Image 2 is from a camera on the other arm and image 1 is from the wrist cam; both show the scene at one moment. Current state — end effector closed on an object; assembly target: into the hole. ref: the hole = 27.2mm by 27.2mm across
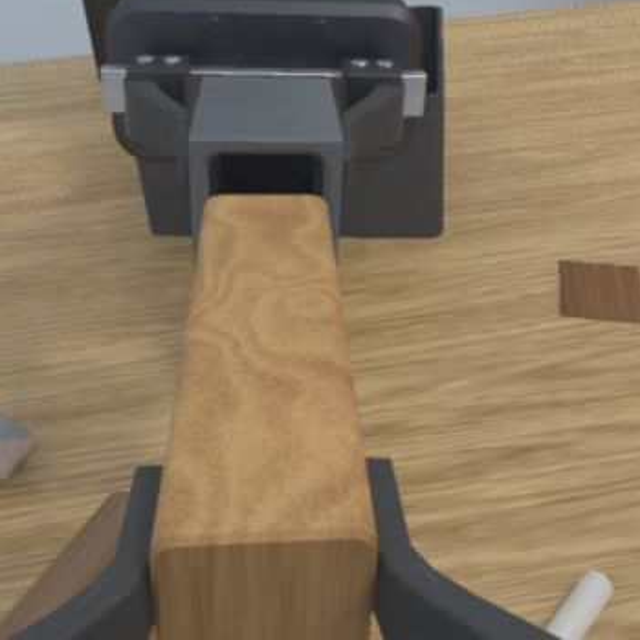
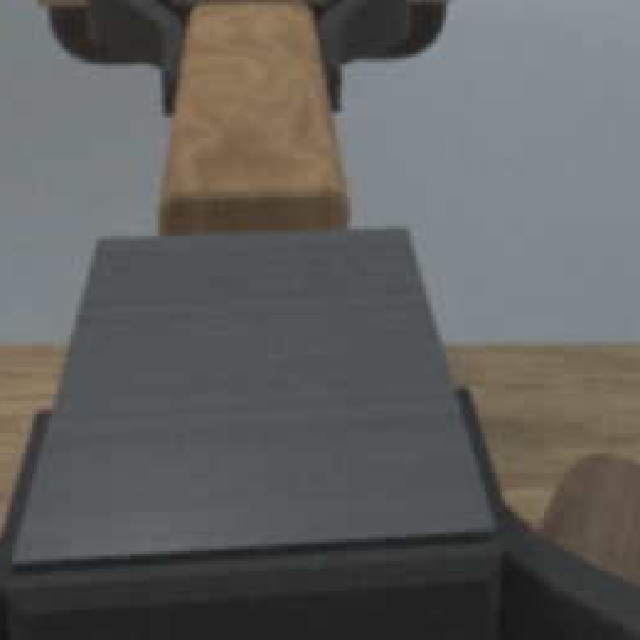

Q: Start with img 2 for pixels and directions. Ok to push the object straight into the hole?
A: Yes. It's lined up and straight, so push it straight in.
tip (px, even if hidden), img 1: (266, 247)
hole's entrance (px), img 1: (266, 208)
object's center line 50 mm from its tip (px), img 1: (265, 404)
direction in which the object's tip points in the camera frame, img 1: [-0.10, -0.43, 0.90]
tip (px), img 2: (255, 277)
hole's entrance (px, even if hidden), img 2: (257, 361)
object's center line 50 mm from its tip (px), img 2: (253, 129)
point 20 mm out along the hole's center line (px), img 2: (255, 272)
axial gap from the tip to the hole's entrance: 18.6 mm
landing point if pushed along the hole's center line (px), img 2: (256, 360)
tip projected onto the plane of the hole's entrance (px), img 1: (266, 208)
